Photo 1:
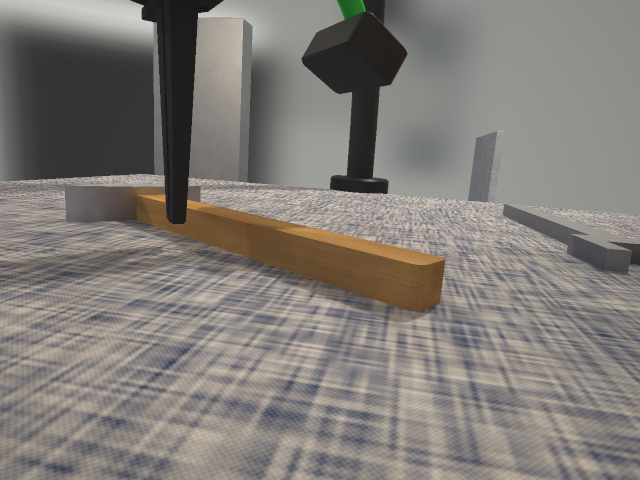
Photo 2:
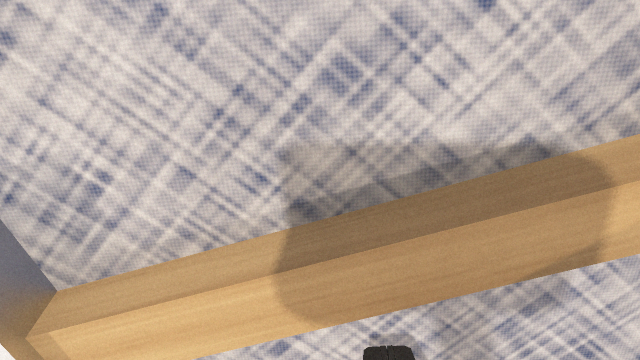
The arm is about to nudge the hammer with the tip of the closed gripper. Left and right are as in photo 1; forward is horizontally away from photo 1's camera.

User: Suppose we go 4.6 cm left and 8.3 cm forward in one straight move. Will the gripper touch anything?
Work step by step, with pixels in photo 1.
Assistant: Path of the gripper's tip: (176, 222) to (147, 199)
Height above the table: 1.3 cm to 1.3 cm
After 4.5 cm, a finger hits the hammer at (163, 201).
Answer: Yes
